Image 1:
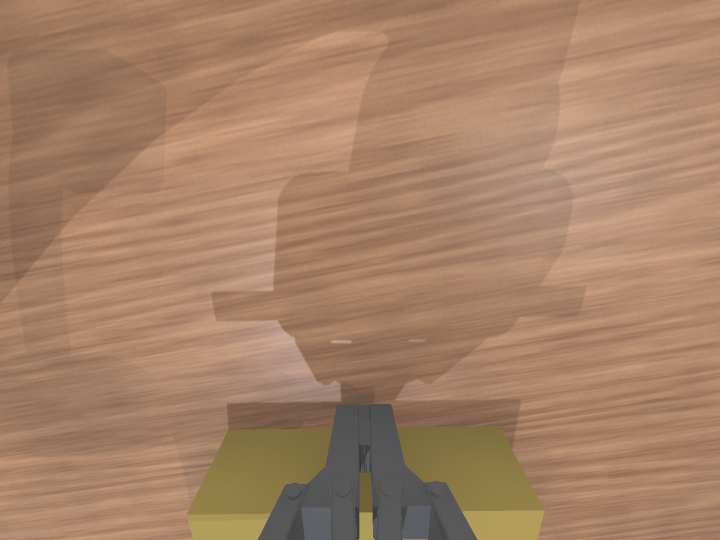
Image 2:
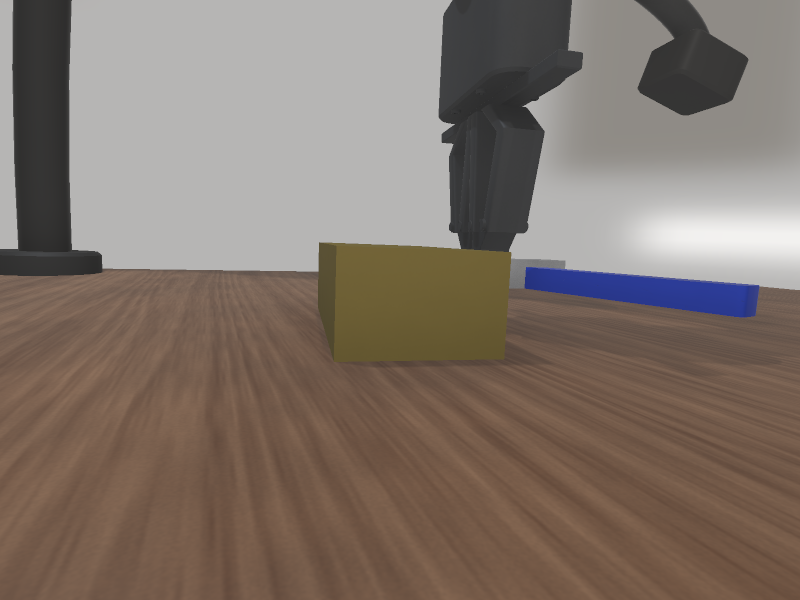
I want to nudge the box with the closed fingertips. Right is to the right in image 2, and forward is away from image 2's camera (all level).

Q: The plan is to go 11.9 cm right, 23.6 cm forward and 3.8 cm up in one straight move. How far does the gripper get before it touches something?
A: All the way
